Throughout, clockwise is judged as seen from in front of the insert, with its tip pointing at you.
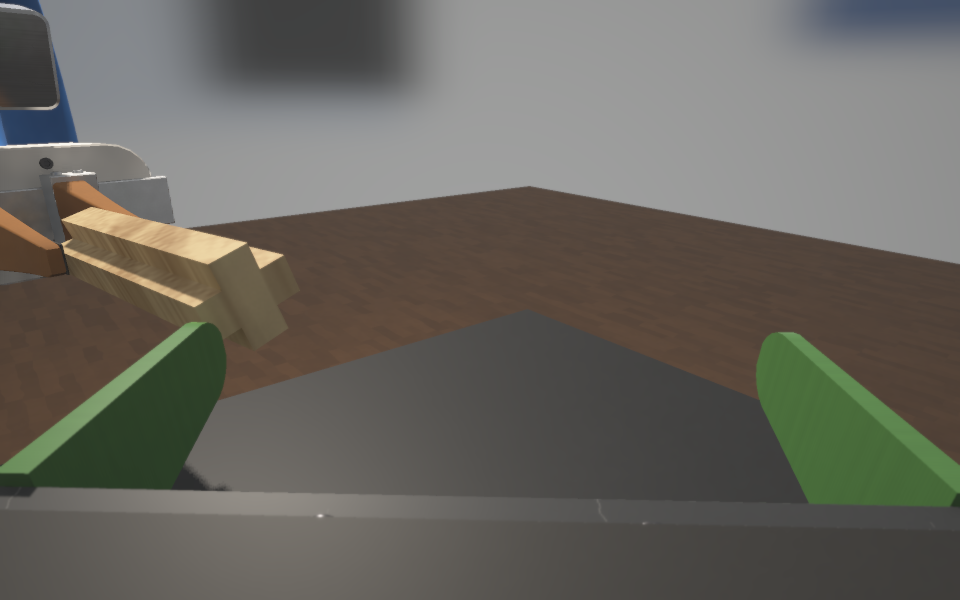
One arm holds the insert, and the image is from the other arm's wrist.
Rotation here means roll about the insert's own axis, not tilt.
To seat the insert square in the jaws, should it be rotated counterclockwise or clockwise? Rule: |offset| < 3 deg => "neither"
clockwise
